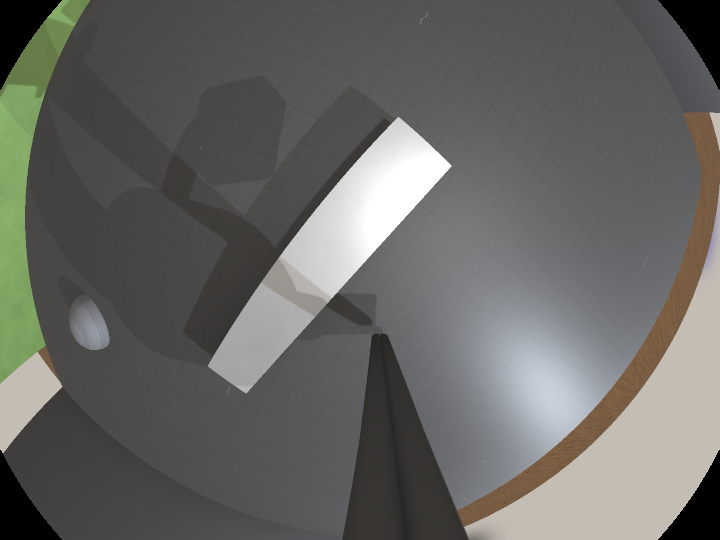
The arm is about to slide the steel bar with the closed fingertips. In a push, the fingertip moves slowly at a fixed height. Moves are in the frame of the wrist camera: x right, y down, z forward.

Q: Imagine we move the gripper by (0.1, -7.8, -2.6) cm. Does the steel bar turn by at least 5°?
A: Yes

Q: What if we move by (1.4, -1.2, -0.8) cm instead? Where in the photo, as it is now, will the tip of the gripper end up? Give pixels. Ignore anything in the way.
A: (410, 316)

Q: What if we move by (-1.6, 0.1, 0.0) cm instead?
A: (347, 338)
